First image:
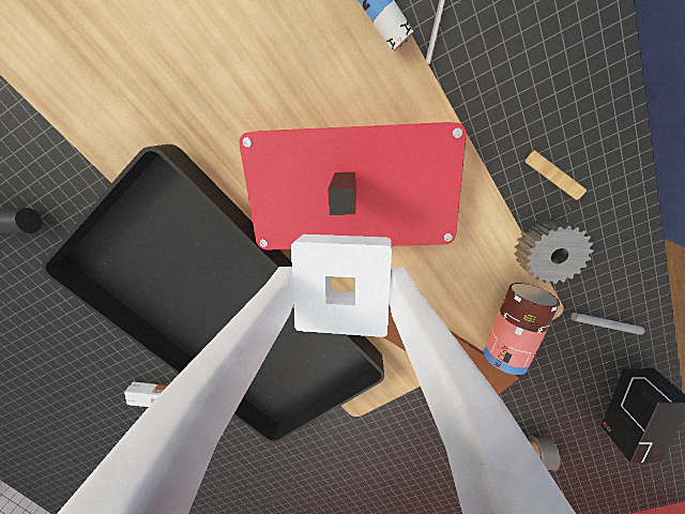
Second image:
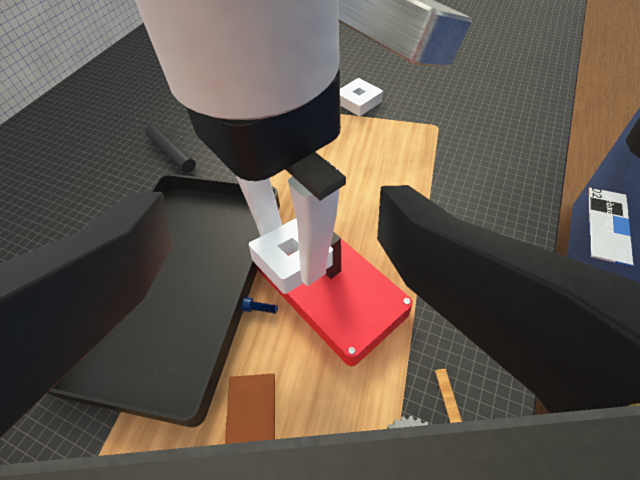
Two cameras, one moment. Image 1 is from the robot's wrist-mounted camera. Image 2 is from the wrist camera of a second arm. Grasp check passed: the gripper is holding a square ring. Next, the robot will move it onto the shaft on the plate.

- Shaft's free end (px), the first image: (341, 202)
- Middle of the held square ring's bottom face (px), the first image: (345, 278)
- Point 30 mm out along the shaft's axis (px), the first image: (338, 221)
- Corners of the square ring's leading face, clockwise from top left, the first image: (300, 233), (391, 237), (387, 320), (303, 315)
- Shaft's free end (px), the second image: (329, 237)
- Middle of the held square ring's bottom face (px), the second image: (291, 261)
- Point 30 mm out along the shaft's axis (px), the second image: (328, 213)
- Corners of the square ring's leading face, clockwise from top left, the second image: (250, 258), (298, 232), (333, 264), (284, 295)
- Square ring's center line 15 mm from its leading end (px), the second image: (290, 247)
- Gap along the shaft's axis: 5 mm
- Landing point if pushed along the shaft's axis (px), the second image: (292, 265)
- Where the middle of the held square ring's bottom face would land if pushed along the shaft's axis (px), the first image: (345, 274)

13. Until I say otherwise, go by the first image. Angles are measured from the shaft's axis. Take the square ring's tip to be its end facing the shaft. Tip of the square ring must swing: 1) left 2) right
1

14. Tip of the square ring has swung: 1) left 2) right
2

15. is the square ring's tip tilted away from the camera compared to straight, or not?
yes

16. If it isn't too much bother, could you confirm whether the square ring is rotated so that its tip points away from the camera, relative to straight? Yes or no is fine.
Yes

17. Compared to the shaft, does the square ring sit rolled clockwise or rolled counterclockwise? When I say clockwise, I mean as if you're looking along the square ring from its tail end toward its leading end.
Clockwise

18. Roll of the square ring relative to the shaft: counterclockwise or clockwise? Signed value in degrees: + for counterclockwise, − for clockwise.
-3

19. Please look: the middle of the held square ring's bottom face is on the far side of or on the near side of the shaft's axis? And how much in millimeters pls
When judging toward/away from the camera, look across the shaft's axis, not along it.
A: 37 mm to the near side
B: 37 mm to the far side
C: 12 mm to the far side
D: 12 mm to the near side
B

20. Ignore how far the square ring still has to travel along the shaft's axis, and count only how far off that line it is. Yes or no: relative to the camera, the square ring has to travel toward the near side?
Yes

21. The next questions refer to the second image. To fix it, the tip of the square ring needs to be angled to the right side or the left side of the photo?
It needs to be angled to the right side.

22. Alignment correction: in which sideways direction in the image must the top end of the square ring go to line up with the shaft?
Left
